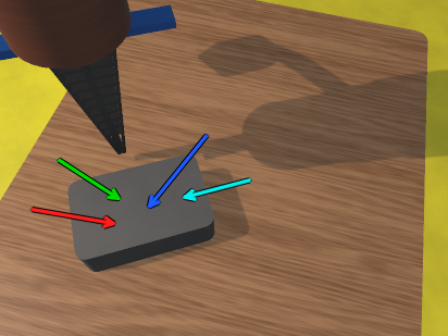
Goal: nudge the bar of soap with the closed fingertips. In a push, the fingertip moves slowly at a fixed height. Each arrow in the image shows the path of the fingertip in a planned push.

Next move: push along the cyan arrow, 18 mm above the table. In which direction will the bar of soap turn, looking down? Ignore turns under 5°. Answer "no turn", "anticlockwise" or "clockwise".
no turn
